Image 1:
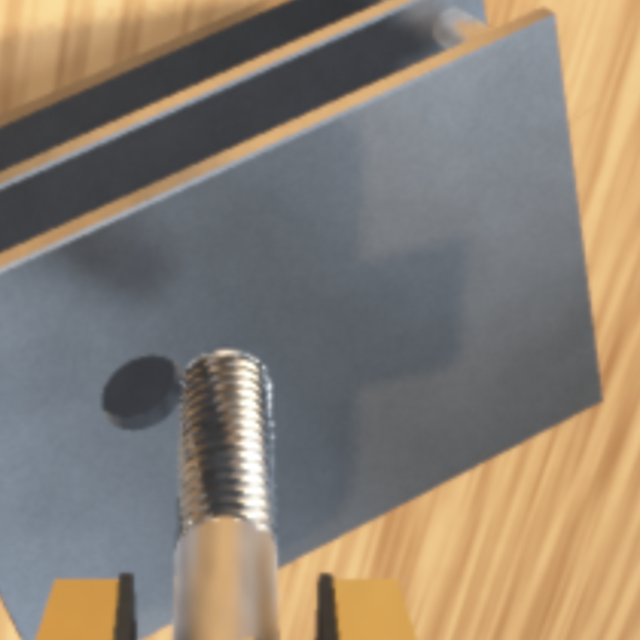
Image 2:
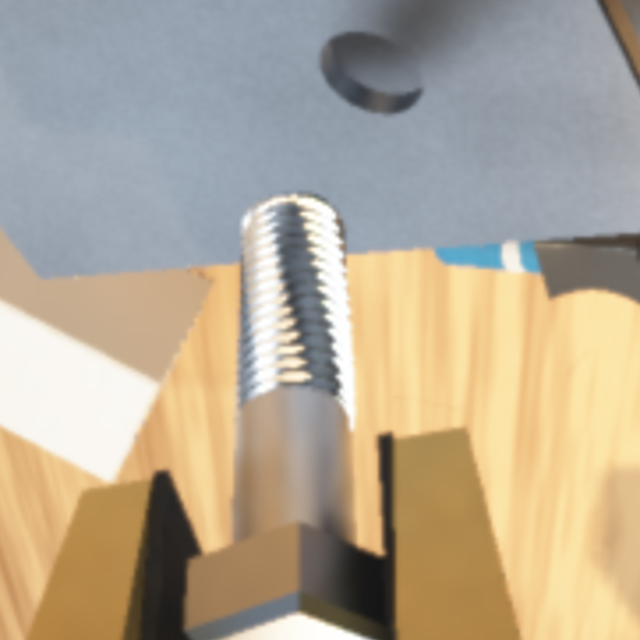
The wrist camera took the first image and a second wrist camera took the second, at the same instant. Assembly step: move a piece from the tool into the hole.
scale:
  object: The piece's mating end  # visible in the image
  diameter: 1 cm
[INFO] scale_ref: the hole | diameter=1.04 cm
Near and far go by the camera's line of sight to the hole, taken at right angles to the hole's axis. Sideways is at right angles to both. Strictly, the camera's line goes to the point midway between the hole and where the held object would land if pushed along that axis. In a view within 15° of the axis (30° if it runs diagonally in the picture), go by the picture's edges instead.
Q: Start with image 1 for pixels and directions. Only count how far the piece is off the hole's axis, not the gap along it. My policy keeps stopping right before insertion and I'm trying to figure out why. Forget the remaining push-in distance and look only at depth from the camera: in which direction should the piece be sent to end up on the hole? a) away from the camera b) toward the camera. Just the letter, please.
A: a
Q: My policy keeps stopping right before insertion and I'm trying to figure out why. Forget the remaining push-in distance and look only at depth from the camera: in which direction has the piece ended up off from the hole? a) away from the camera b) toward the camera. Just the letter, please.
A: b
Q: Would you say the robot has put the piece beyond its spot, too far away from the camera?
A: No
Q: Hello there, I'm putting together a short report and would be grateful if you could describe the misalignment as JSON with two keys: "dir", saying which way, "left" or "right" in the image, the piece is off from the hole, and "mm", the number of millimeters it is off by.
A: {"dir": "right", "mm": 8.3}
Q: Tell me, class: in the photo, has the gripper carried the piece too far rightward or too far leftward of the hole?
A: It has carried it too far rightward.
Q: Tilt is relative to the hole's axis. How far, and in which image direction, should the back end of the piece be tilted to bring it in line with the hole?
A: 23° to the right
